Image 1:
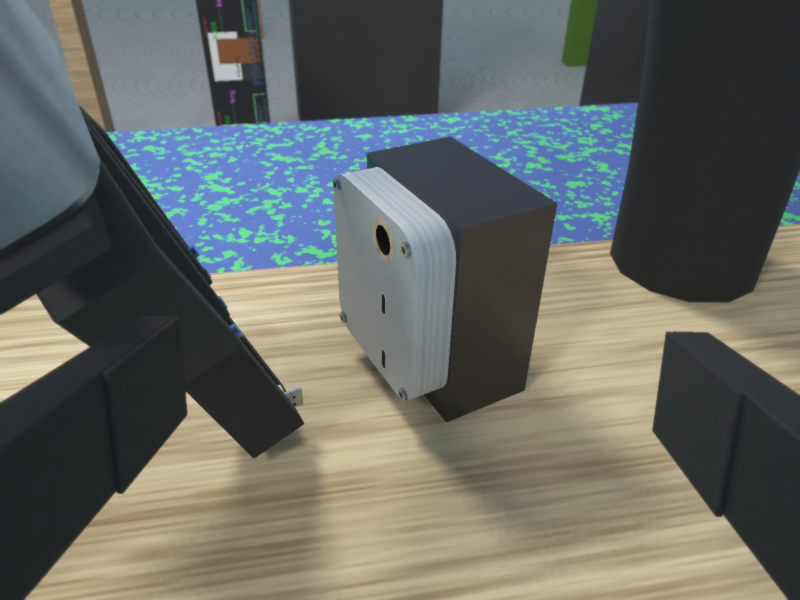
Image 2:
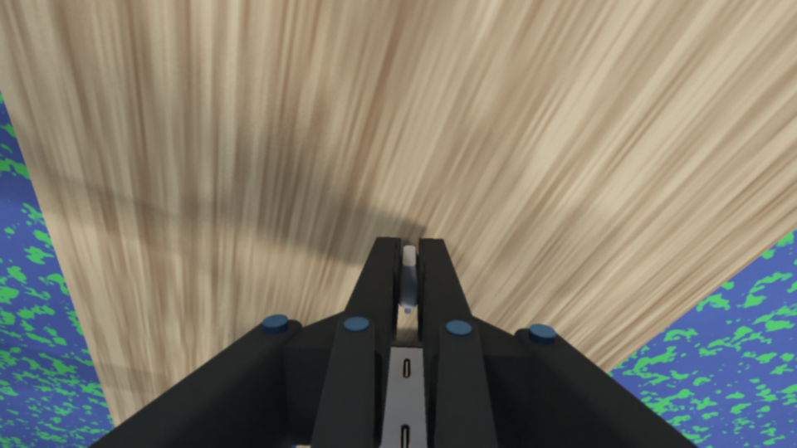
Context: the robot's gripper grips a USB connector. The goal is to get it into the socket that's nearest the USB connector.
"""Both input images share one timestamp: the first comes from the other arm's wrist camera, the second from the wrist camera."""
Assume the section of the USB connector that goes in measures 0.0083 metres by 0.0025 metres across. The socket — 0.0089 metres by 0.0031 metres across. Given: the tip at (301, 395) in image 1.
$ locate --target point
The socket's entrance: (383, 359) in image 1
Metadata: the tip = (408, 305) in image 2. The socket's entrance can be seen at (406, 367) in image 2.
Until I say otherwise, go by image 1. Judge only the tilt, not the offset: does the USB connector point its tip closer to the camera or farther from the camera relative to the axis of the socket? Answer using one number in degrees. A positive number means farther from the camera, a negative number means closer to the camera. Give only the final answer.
0

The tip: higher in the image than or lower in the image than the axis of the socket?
Lower

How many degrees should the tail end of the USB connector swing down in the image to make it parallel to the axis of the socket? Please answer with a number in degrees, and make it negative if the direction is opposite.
0

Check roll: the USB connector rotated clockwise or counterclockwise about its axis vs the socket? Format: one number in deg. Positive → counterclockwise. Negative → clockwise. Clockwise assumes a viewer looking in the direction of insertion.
0

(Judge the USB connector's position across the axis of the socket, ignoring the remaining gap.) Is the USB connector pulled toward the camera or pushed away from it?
pushed

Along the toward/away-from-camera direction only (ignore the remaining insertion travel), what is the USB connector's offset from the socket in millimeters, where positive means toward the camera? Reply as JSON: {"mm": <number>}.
{"mm": -2.6}

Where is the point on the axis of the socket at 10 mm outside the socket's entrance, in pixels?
(360, 367)

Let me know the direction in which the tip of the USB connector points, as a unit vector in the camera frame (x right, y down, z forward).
[0.88, -0.27, 0.39]

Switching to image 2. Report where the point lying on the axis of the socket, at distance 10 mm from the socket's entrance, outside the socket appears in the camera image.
(407, 354)

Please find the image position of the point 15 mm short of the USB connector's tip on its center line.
(408, 276)

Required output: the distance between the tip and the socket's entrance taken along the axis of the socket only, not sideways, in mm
35.0

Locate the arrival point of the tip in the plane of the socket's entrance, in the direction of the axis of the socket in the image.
(406, 359)

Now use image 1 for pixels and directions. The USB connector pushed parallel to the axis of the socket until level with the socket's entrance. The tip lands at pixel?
(383, 367)
